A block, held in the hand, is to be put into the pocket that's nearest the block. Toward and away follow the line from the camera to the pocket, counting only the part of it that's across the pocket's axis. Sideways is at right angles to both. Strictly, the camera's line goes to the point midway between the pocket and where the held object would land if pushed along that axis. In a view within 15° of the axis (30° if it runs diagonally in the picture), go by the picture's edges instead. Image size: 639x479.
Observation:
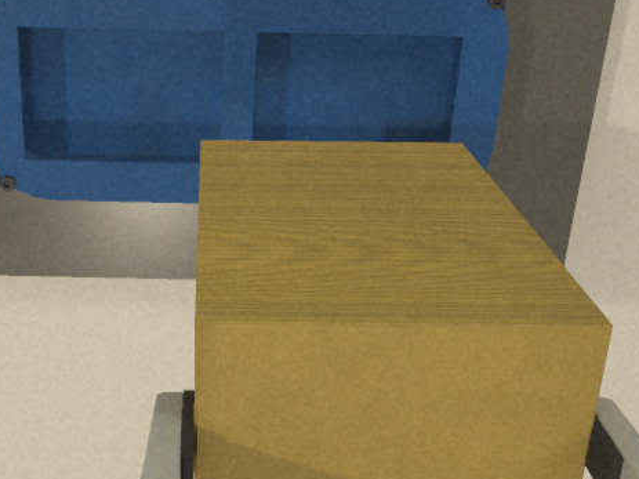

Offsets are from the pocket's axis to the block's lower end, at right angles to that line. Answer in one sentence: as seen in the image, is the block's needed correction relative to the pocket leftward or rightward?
Its needed correction is rightward.
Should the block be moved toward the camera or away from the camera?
toward the camera
